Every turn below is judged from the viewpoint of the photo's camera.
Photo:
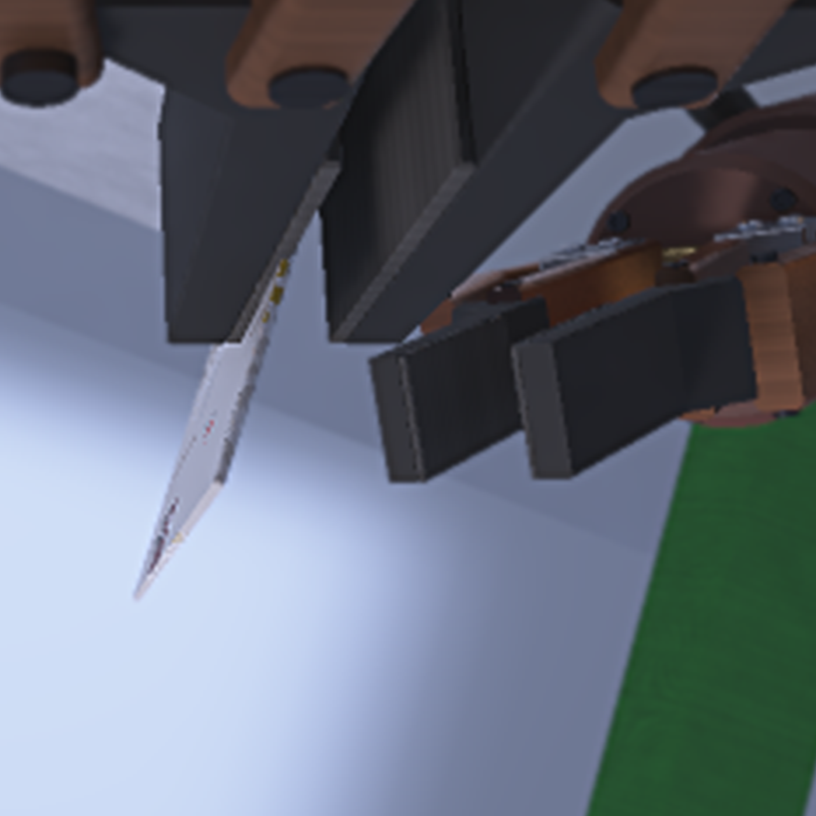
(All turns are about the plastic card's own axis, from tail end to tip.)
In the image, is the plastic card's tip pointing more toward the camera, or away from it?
Away
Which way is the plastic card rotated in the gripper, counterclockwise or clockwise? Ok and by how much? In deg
Clockwise, 19°
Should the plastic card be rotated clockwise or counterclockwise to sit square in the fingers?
Counterclockwise
